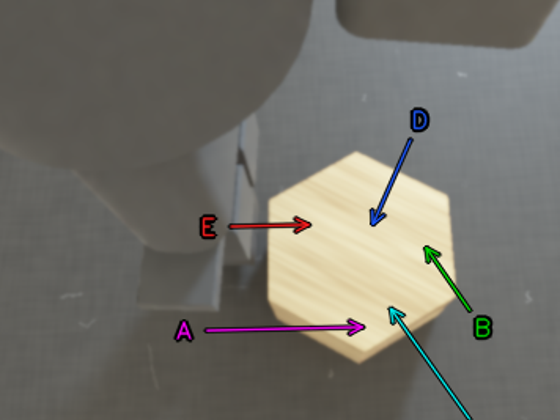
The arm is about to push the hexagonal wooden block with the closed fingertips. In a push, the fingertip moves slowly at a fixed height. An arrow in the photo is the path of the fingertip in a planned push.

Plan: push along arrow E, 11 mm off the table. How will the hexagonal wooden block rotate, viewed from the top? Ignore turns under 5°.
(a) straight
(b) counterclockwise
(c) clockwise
c
